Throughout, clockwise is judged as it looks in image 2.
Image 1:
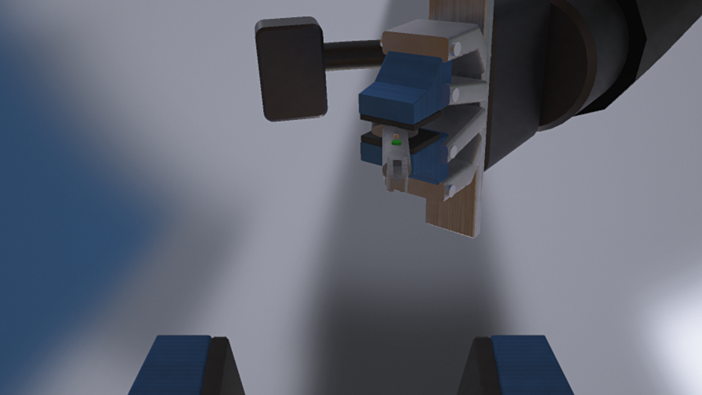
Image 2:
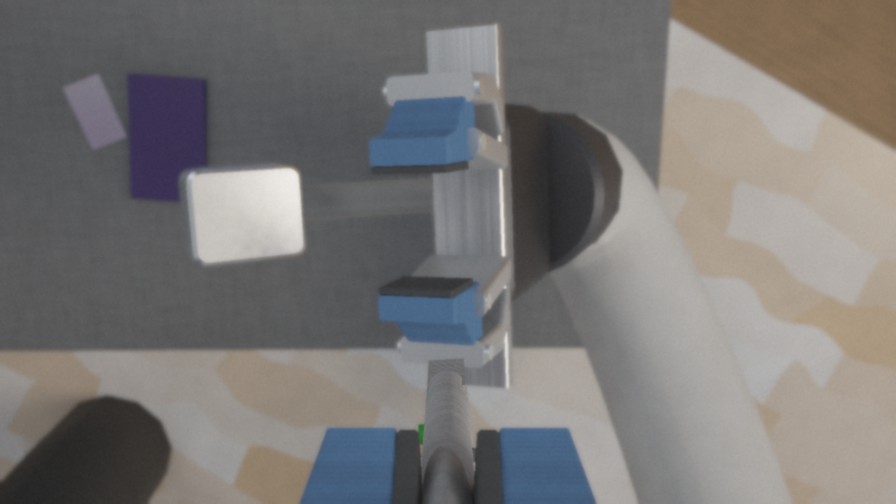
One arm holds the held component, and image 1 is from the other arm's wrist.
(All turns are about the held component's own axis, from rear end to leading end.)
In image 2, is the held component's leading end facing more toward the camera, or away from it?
Away

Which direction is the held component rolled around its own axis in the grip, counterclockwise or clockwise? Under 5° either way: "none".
none

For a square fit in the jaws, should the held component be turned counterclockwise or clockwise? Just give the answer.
Clockwise
